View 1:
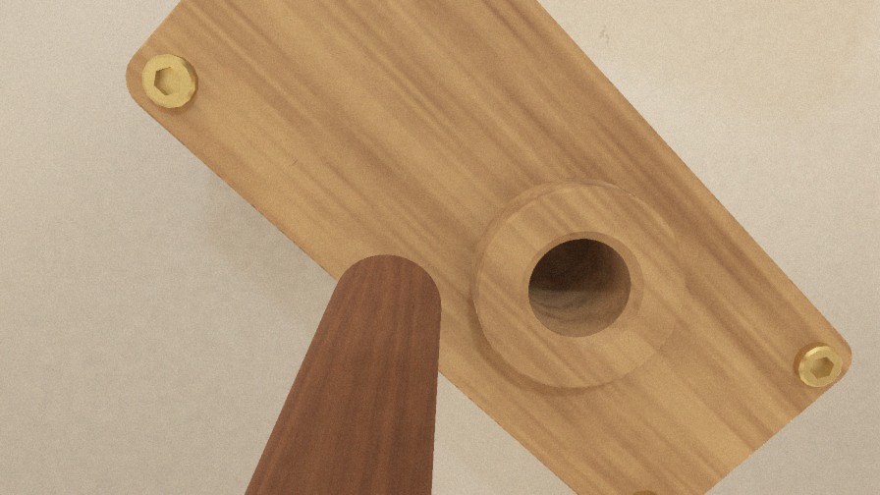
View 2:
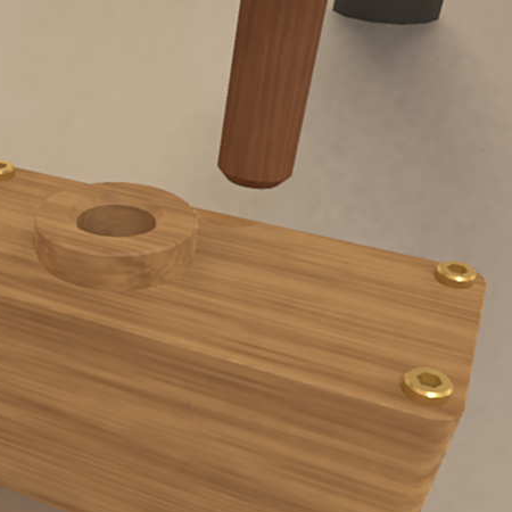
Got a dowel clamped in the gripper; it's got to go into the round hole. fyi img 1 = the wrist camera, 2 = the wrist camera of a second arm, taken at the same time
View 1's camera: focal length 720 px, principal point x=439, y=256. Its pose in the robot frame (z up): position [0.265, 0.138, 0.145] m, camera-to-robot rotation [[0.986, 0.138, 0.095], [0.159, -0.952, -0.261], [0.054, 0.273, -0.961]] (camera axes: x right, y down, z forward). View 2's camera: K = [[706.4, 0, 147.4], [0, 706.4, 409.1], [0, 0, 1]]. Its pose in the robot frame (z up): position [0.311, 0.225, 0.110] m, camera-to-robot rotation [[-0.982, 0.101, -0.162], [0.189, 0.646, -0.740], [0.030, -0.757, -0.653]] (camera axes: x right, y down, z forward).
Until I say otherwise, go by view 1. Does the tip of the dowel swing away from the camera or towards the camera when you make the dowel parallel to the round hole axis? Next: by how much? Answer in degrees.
1.4° away
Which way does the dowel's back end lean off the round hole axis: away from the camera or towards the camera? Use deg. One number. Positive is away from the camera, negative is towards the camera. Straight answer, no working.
1.4
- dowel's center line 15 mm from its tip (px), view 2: x=267, y=91
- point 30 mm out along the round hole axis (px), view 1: x=660, y=395
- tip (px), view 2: x=252, y=180
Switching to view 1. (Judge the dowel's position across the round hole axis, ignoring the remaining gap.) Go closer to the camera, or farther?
Farther.
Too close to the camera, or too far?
Too close.
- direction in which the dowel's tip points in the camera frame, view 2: [-0.08, 0.80, 0.59]
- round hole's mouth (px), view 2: x=116, y=214
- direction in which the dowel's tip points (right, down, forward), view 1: [0.02, -0.32, 0.95]
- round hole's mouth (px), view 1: x=582, y=292
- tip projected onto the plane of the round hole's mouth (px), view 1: x=388, y=291
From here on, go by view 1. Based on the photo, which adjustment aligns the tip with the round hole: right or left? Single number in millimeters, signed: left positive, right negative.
-23.9
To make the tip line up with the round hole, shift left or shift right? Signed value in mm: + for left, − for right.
-23.9
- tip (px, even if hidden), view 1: x=388, y=299
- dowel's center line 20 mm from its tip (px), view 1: x=370, y=376
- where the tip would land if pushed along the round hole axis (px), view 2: x=250, y=198
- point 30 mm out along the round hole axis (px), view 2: x=116, y=22
